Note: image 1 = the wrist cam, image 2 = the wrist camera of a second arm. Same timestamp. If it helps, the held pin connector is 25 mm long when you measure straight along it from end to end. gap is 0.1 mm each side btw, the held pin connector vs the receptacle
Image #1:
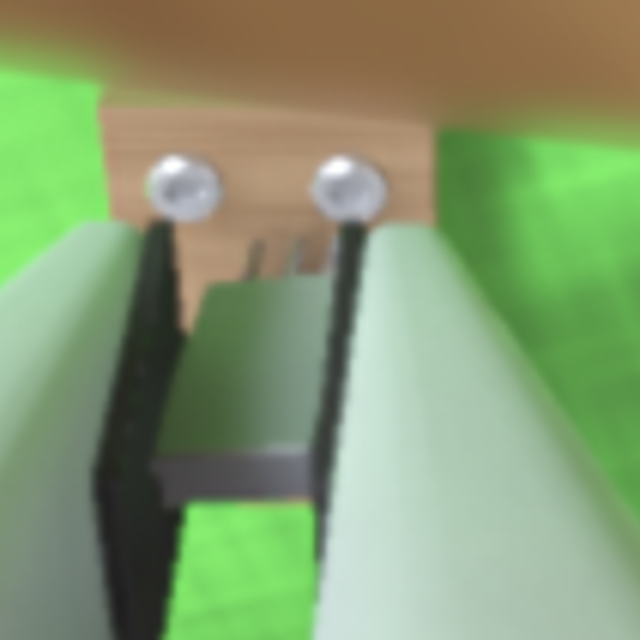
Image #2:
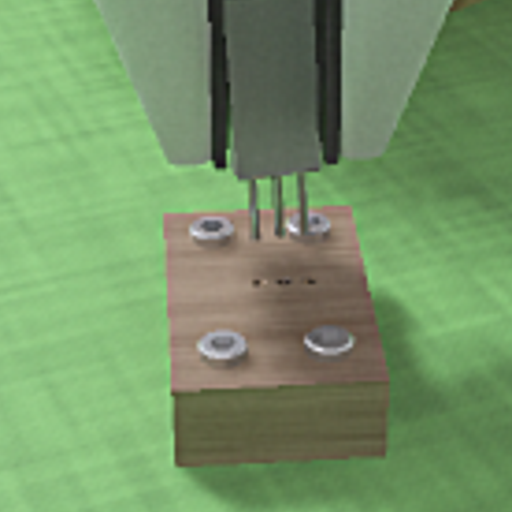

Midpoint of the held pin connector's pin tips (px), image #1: [298, 242]
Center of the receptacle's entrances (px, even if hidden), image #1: [303, 300]
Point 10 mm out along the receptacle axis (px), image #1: [291, 400]
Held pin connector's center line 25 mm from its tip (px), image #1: [236, 475]
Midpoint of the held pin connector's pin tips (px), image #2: [280, 236]
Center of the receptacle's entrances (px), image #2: [284, 281]
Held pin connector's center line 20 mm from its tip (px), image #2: [267, 43]
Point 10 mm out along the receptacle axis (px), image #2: [283, 192]
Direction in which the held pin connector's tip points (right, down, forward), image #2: [0.06, 0.85, 0.53]
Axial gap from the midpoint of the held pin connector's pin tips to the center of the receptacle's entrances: 1.7 mm
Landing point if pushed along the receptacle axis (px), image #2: [280, 251]
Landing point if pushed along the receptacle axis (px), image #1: [300, 226]
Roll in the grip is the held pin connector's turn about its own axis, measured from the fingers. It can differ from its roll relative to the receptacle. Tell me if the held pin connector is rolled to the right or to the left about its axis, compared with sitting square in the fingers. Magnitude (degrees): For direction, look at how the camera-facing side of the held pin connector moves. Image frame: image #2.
Right, 7°
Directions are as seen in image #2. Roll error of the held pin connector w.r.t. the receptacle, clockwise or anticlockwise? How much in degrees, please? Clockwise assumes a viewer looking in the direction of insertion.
Anticlockwise, 7°
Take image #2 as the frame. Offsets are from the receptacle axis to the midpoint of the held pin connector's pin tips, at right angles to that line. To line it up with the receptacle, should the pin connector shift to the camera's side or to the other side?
the camera's side
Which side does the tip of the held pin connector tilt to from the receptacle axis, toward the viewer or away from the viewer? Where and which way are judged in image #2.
Toward
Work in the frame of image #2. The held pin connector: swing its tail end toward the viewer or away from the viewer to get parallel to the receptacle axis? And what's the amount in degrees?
Toward, 6°
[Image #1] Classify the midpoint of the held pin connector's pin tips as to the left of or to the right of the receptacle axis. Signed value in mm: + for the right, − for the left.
-0.8
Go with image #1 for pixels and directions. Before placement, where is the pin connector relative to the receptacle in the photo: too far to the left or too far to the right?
It's too far to the left.
